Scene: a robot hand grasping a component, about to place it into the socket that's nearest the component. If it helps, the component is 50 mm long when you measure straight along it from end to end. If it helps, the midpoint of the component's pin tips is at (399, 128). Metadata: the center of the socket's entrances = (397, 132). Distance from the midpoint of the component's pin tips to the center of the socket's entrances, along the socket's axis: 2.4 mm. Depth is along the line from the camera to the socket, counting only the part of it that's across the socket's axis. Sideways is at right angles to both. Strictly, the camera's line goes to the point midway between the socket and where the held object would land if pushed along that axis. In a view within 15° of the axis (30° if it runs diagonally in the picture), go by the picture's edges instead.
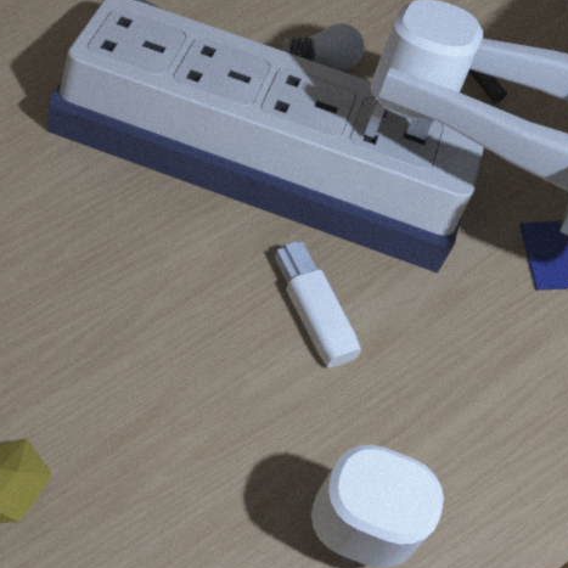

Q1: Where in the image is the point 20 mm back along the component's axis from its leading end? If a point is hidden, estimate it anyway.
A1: (415, 87)
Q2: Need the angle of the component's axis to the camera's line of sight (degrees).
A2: 59.7 degrees
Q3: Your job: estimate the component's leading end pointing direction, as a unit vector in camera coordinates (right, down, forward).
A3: [-0.15, 0.71, 0.69]
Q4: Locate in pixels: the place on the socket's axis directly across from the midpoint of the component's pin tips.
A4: (399, 127)
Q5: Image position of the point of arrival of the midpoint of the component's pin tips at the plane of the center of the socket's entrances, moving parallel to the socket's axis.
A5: (396, 133)
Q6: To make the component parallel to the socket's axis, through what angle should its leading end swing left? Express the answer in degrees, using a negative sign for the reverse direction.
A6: 1.5
